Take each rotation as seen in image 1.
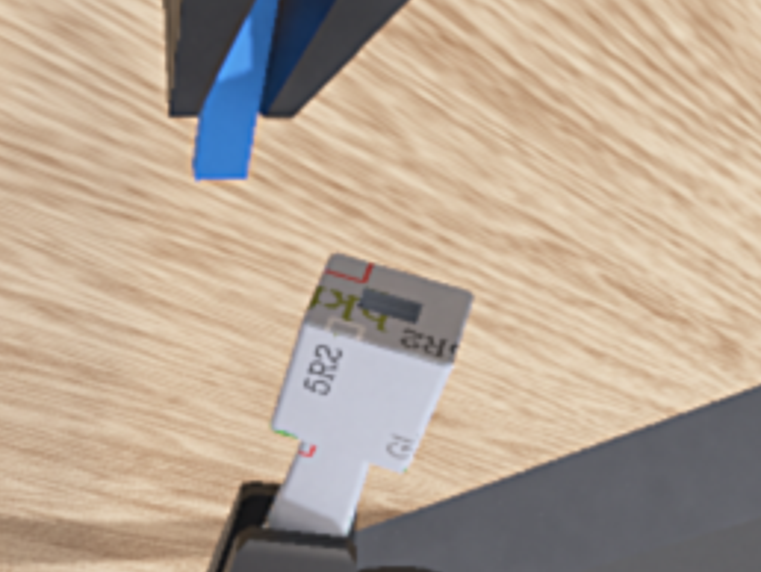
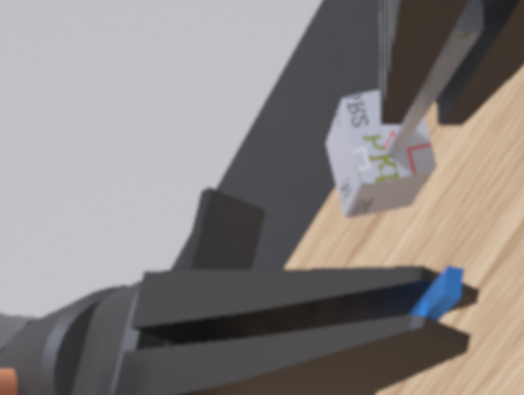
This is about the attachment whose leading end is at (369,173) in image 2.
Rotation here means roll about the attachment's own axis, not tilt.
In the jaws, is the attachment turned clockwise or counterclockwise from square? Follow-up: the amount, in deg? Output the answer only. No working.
Clockwise, 14°

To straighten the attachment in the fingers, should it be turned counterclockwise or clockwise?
Counterclockwise

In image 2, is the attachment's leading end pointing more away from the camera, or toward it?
Away

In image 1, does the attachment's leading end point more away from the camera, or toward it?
Toward
